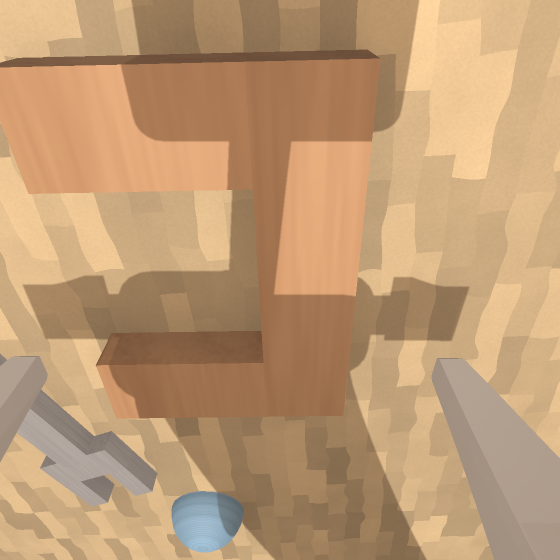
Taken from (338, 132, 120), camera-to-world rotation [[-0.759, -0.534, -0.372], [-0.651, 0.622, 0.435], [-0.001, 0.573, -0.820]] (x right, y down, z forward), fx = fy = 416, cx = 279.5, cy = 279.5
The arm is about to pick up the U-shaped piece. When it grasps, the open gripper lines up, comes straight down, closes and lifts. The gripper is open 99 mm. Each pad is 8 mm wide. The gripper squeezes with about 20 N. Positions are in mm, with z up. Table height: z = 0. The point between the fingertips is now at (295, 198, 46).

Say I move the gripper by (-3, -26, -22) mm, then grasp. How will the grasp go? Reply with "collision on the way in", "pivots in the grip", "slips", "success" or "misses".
misses
